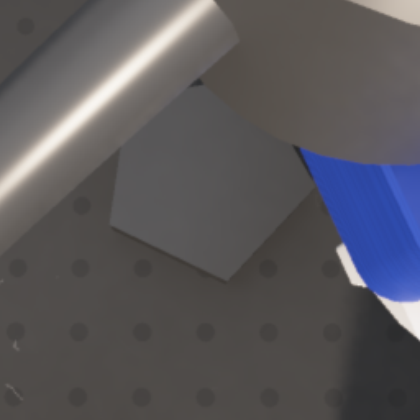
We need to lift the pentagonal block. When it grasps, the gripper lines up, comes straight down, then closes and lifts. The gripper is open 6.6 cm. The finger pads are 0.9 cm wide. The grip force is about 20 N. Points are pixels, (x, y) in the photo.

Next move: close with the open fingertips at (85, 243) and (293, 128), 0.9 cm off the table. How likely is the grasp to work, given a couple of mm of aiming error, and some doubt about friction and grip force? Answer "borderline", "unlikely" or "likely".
likely
